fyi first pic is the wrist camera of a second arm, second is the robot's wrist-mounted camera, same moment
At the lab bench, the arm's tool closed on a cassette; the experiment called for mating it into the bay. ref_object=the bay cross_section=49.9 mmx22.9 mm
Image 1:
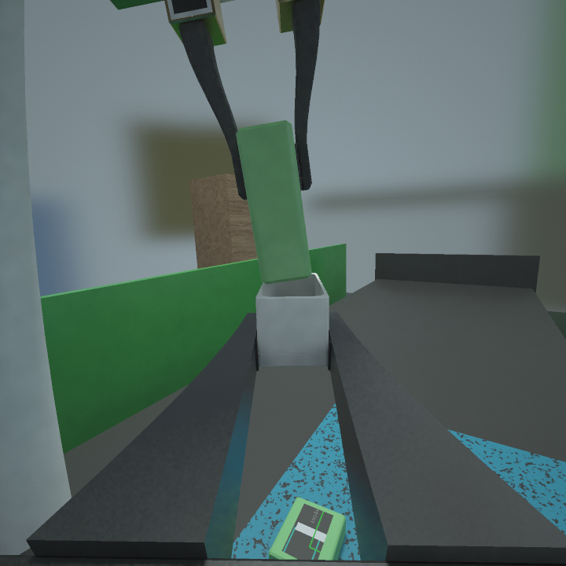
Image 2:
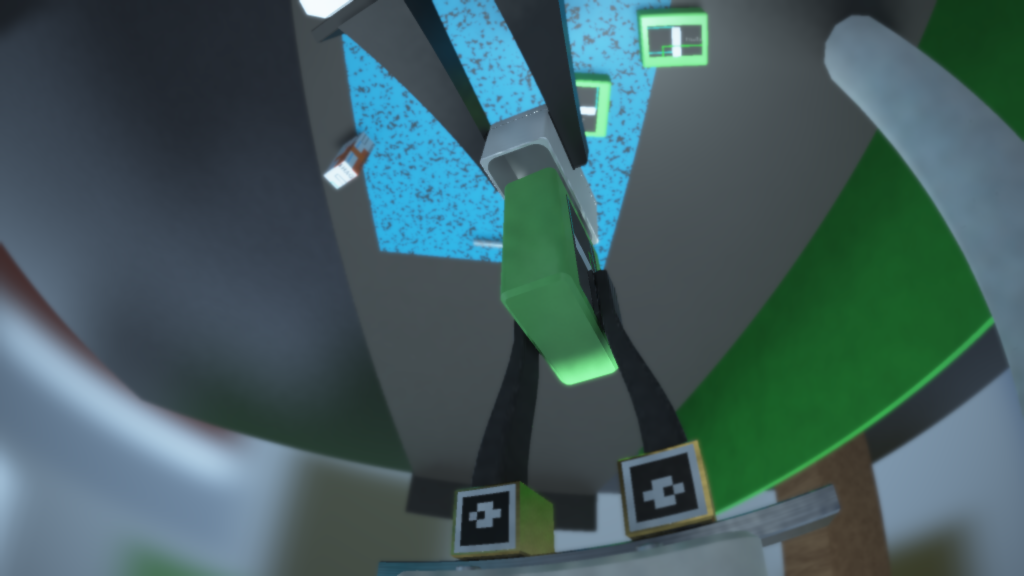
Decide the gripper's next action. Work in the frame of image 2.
Tilt the cassette's back end 6° left and 6° away from the camera, pivoting on its leading end. Shift the cassette 4.6 mm left and 4.7 mm toward the camera. Then guide it straight in.

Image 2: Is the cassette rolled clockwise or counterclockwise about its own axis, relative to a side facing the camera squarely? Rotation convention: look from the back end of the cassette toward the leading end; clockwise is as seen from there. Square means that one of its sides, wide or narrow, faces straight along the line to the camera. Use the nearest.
counterclockwise
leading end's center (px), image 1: (287,270)
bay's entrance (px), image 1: (292,282)
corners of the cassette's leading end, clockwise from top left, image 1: (272,264), (303,259), (309,278), (265,284)
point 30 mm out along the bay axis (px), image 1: (291,210)
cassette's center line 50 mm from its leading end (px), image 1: (269,150)
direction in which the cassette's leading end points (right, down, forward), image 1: [0.15, 0.96, 0.23]
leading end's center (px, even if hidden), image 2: (554,223)
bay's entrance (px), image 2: (543,204)
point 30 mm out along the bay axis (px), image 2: (537,264)
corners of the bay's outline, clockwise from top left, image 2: (482,162), (543,140), (595,242), (542,256)
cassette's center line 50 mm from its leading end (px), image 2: (565,328)
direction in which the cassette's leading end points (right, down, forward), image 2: [0.00, -0.69, 0.73]
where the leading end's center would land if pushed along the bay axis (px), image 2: (554,215)
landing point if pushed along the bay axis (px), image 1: (287,280)
